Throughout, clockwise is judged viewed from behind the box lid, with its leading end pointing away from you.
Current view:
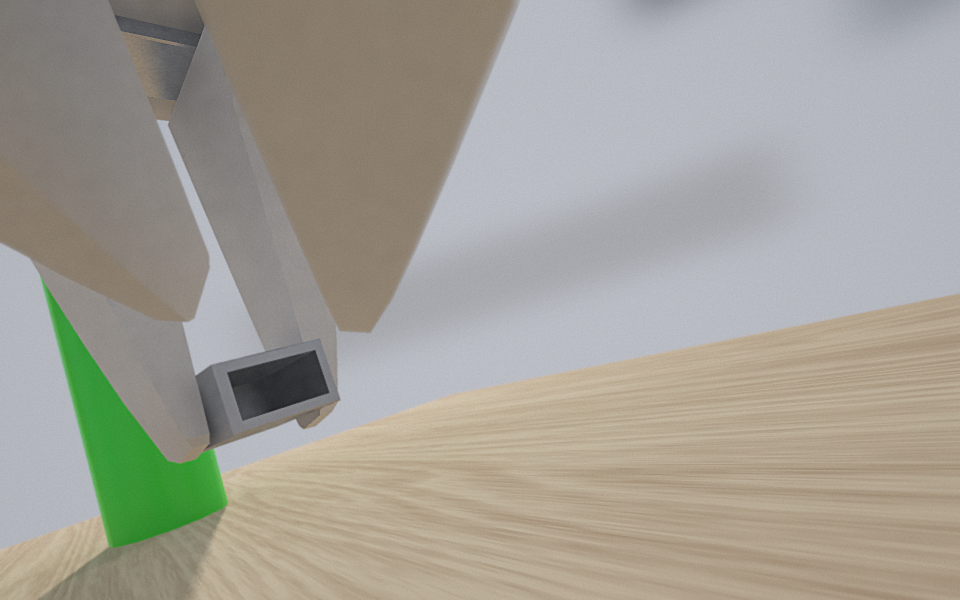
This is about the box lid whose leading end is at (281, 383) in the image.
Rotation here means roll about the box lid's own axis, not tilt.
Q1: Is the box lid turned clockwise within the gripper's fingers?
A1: Yes
